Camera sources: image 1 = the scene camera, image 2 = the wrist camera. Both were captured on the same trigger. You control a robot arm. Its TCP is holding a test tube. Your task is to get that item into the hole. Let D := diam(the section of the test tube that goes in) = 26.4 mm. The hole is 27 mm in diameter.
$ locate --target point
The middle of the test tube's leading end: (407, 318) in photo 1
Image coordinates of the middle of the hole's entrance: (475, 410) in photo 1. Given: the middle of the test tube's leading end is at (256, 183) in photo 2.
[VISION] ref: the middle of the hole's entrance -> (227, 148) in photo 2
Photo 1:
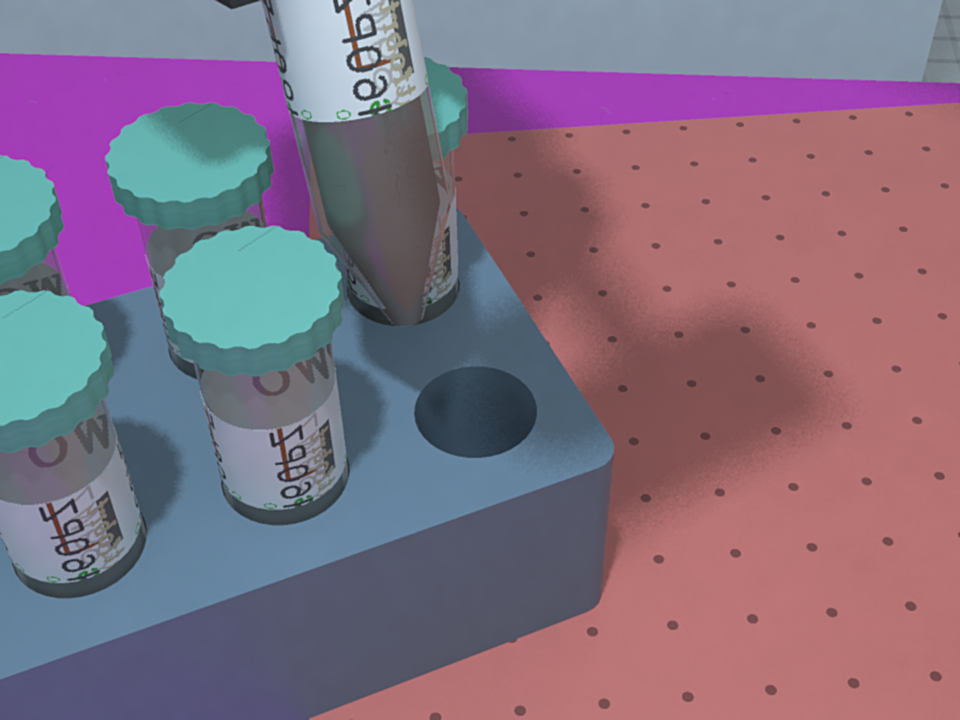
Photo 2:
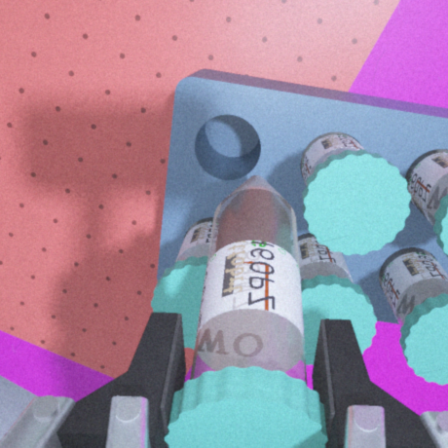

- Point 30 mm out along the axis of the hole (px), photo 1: (473, 312)
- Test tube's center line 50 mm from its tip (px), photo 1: (356, 86)
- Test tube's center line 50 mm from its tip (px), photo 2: (252, 280)
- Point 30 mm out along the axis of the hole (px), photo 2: (222, 165)
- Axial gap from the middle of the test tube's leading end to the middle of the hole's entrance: 29.4 mm
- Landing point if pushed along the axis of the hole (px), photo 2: (256, 163)
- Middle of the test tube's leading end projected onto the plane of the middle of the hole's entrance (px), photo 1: (414, 414)

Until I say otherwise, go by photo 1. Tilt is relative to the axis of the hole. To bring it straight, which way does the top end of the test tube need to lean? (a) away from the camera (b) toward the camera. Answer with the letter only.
b

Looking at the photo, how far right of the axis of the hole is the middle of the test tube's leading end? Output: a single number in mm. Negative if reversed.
-13.4

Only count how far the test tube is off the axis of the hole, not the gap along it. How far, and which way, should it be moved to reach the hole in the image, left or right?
13.4 mm right

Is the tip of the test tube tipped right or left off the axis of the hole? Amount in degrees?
Right, 8°

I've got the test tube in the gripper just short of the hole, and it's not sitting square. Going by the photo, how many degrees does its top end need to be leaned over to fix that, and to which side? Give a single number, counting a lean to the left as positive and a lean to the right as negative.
-8°

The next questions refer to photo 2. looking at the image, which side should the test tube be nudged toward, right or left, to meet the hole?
left

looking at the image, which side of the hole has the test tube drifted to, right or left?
right

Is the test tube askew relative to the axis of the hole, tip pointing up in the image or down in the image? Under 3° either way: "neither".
Up

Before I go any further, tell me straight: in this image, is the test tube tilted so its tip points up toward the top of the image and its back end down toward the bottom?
Yes
